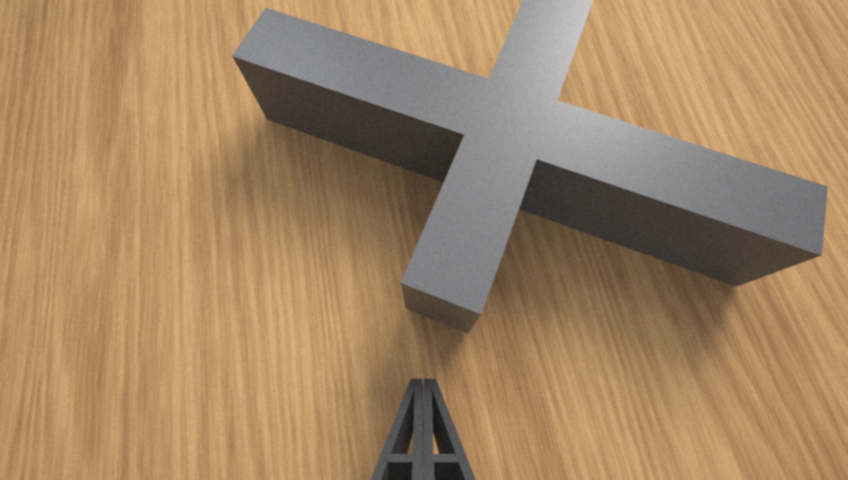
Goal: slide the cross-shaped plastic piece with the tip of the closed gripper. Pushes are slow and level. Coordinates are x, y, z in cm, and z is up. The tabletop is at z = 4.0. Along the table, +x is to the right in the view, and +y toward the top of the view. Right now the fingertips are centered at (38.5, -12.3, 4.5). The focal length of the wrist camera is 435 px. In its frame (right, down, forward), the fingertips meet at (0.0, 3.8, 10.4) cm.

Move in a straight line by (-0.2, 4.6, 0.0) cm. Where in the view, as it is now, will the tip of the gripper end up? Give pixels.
(417, 219)

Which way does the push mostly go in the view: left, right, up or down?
up

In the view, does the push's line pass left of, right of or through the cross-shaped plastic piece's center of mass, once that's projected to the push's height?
Left of it

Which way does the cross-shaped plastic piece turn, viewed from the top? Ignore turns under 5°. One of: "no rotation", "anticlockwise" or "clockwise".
clockwise

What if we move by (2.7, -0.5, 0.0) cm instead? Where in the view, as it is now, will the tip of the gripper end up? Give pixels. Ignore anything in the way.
(536, 417)

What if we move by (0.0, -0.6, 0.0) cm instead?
(423, 422)

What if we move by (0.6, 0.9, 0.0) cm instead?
(446, 358)

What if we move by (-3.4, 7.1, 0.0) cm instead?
(306, 140)
